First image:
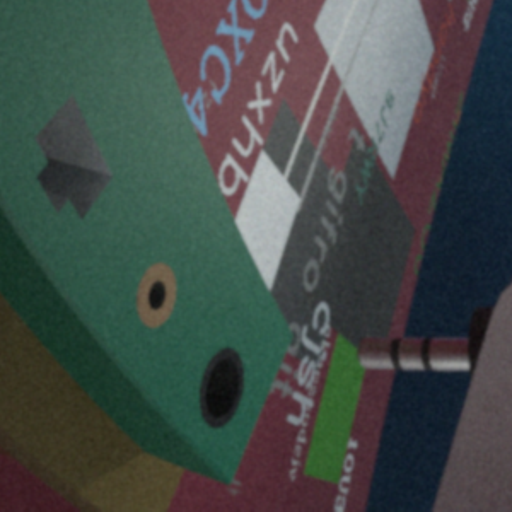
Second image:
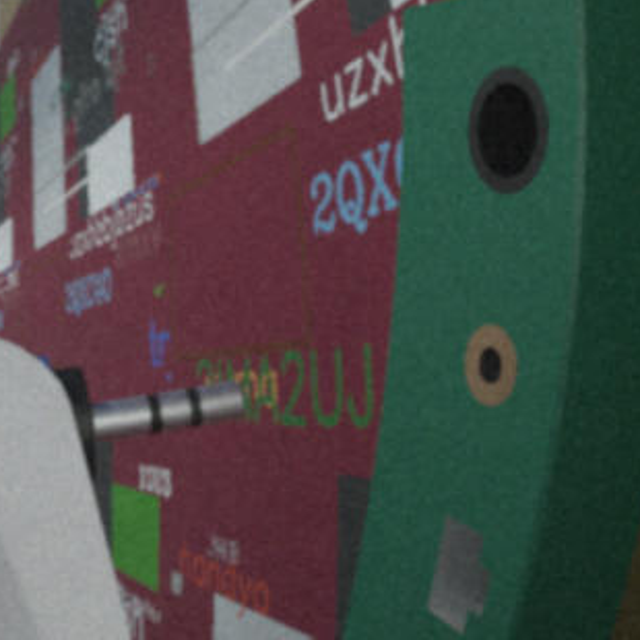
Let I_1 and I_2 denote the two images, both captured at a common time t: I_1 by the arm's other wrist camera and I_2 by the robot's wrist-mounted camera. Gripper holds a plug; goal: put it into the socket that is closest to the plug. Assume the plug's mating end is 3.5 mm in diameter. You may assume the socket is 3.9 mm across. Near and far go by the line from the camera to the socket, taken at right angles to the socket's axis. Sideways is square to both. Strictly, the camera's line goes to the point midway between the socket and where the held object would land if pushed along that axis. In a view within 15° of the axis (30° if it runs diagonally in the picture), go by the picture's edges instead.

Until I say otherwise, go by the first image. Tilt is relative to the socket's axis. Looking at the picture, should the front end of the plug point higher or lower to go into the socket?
higher
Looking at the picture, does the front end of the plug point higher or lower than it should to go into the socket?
lower
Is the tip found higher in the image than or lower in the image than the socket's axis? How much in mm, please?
0.0 mm
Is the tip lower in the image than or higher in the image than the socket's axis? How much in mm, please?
0.0 mm
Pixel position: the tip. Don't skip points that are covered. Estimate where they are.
(361, 352)
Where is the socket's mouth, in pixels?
(156, 295)
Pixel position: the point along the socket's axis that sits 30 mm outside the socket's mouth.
(372, 354)
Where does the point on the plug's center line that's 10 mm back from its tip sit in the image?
(446, 354)
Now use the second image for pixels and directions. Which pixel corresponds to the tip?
(242, 398)
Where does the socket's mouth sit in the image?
(490, 365)
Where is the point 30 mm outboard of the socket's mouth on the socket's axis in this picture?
(229, 399)
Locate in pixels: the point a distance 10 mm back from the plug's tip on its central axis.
(132, 417)
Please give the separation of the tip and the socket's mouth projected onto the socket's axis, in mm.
28.7 mm
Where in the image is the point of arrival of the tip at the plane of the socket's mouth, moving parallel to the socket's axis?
(490, 365)
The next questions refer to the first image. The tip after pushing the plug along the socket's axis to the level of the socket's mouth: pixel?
(156, 295)
